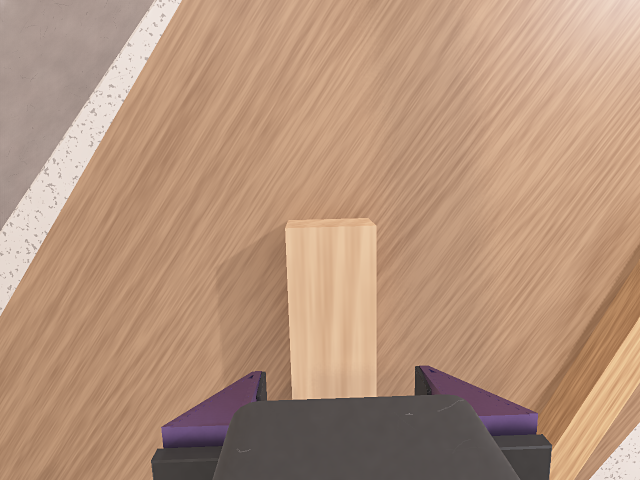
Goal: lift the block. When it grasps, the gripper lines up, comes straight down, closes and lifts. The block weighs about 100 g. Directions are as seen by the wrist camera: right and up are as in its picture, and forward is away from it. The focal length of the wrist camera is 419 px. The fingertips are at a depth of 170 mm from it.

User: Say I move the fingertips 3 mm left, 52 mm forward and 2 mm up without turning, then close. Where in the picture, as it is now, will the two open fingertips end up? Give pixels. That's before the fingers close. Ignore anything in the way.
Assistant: (274, 350) and (387, 347)

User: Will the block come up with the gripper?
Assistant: Yes
